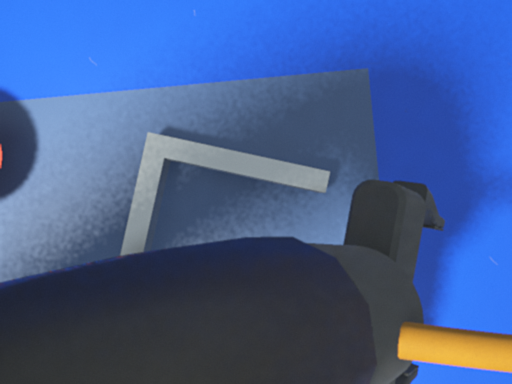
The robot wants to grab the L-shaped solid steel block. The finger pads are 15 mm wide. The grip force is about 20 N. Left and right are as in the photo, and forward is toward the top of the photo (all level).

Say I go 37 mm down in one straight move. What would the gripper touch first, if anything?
Nothing
